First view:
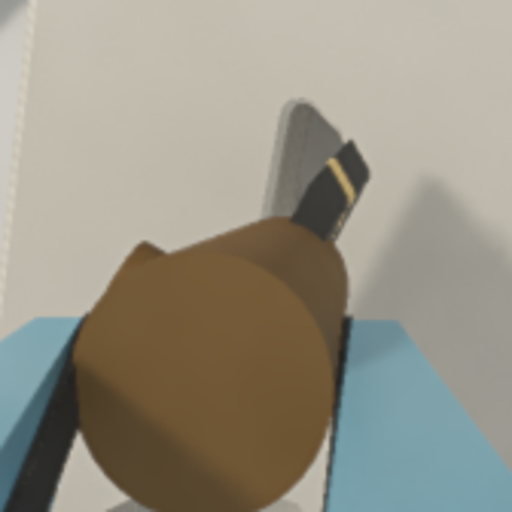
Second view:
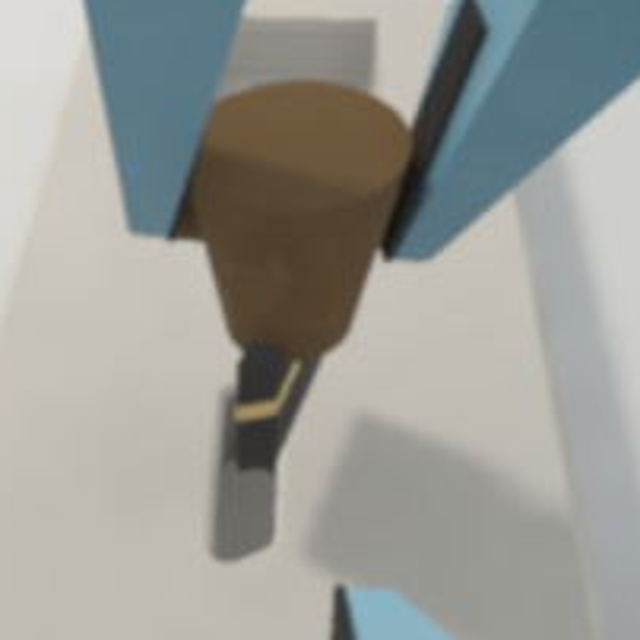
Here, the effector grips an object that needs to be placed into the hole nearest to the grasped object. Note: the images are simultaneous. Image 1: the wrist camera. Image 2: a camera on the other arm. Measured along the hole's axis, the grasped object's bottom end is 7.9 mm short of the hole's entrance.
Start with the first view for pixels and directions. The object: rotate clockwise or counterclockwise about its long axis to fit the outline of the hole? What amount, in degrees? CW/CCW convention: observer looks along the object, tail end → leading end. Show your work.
Across its leading end, its midline runs from [300, 235] to [329, 252]
Matched to the hole, that would run from [298, 239] to [331, 249]
So it's rolled about 15° clockwise
So: counterclockwise, 15°
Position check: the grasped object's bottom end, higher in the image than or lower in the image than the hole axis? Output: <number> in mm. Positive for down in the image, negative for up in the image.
-1.7
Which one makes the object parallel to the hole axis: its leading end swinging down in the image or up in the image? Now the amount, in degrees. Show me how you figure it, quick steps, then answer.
Leading end at [314, 244]
30 mm back along its center line: [219, 365]
If it were straight, that would be at [219, 365]
The difference has a component of 0.0 px up in the image
At about 9.92 px/mm, that's 0.0 / 9.92 = 0.0 mm
Its tail end leans asin(0.0 / 30) = 0° that way
So: 0°
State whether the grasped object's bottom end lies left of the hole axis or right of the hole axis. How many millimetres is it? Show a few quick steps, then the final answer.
Leading end at [314, 244], hole at [295, 230]
Gap along the axis ≈ 7.9 mm
Pushed straight in, it lands at [334, 219]
Its miss has a component of 39.2 px right
Scale that way ≈ 8.18 px/mm
Offset = 39.2 / 8.18 = 4.8 mm
So: right, 4.8 mm
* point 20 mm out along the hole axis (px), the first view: [237, 299]
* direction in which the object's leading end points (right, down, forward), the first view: [0.20, -0.32, 0.93]
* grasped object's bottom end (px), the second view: [285, 404]
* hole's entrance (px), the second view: [247, 467]
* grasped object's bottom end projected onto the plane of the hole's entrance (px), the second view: [283, 453]
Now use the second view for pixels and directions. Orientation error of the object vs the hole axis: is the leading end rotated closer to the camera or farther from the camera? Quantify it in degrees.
0°
